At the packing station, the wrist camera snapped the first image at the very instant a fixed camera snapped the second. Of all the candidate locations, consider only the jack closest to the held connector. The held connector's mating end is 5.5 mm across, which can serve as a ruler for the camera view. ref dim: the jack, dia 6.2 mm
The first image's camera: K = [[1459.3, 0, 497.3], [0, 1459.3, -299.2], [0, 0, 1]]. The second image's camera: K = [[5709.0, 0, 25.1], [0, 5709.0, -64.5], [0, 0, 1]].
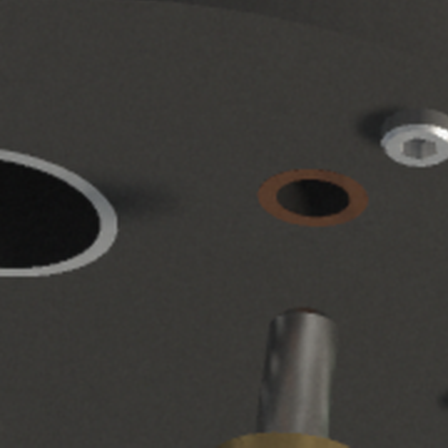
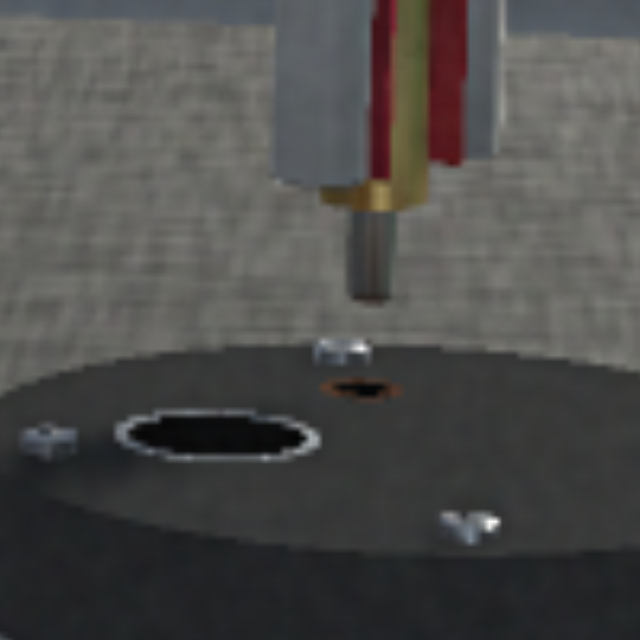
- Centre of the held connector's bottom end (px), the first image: (304, 318)
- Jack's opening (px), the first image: (313, 198)
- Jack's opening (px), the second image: (362, 389)
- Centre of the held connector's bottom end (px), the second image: (371, 299)
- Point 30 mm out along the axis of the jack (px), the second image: (372, 117)
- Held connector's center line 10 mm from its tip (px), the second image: (373, 208)
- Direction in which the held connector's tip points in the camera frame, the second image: [-0.01, 0.99, 0.16]
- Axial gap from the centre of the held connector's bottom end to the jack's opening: 10.1 mm
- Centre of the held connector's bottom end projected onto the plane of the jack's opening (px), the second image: (367, 389)
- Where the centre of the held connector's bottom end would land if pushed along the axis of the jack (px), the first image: (316, 201)

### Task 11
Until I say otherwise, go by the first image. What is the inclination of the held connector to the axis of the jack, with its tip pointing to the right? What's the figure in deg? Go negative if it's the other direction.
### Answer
+0.7
